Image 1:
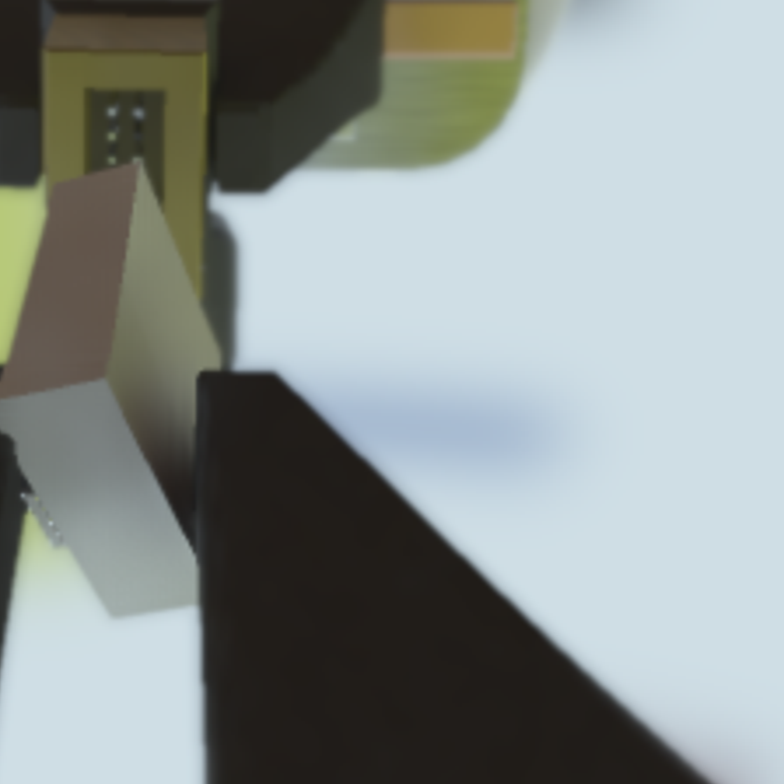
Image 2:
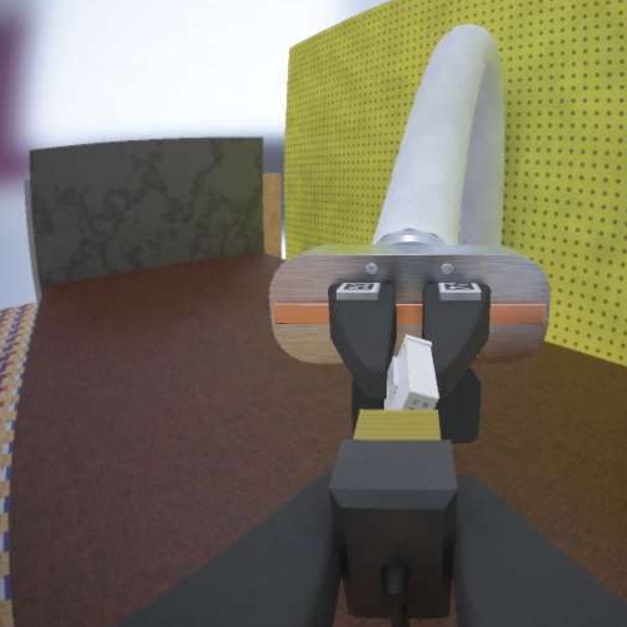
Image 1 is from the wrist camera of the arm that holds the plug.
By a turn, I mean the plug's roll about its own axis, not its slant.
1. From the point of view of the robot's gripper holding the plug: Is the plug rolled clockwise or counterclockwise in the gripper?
Counterclockwise
